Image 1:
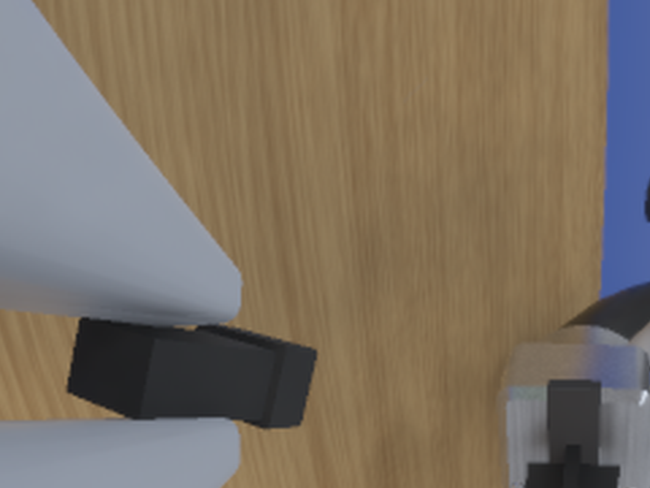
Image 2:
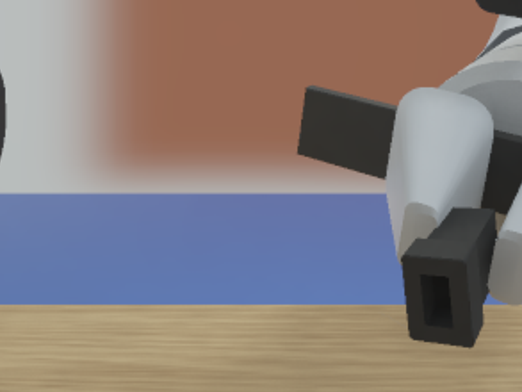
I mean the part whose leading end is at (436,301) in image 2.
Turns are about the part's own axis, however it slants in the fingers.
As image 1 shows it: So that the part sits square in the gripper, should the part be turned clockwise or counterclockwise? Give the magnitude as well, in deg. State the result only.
Counterclockwise, 15°
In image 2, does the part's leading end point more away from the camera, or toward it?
Toward
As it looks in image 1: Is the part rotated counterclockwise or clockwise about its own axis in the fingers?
Clockwise
